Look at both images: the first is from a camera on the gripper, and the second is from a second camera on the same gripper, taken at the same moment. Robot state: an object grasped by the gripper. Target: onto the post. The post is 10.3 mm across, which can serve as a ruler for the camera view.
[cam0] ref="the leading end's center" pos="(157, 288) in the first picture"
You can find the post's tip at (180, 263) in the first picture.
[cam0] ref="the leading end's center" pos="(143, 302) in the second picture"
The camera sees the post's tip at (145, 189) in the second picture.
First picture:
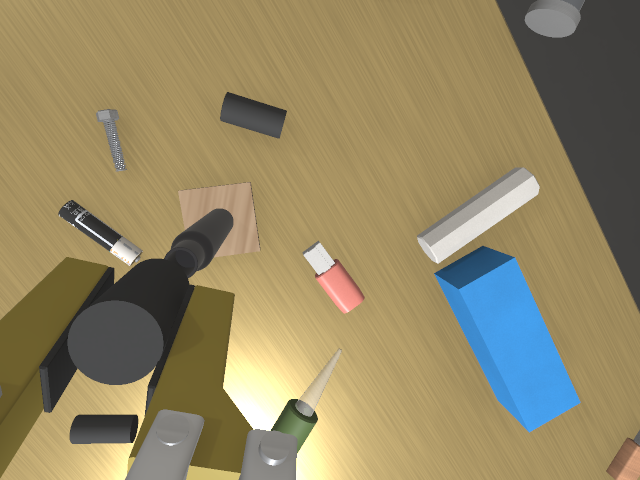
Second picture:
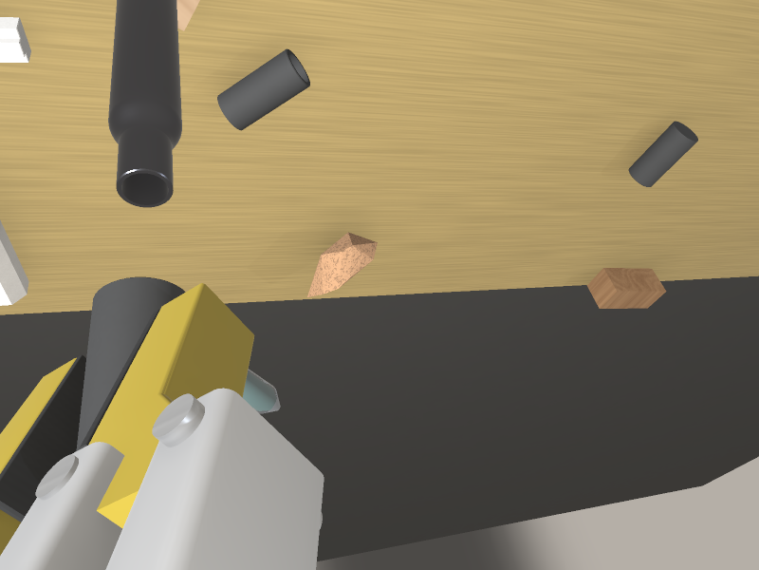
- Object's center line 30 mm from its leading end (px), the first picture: (119, 339)
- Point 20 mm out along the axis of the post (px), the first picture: (164, 280)
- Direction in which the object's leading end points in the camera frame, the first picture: [-0.16, -0.18, 0.97]
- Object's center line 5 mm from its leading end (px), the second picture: (142, 328)
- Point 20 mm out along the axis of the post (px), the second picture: (144, 270)
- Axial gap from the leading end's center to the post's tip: 27 mm
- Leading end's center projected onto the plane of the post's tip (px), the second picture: (144, 189)
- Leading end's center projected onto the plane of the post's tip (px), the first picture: (180, 263)

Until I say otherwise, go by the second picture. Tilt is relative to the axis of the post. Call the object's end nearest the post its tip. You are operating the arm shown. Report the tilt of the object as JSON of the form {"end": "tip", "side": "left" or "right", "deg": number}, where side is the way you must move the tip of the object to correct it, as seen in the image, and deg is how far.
{"end": "tip", "side": "left", "deg": 2}

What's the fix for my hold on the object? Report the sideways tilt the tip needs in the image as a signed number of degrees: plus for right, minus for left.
-2°

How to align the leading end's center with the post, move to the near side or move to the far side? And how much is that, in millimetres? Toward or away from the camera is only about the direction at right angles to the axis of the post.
0 mm

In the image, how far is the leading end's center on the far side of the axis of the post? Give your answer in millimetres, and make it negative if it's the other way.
0

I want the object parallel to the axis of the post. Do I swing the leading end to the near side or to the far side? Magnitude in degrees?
Far side, 2°

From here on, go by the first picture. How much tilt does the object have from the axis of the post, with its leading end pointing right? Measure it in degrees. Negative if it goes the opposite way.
-2

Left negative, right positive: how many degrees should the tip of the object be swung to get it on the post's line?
2°
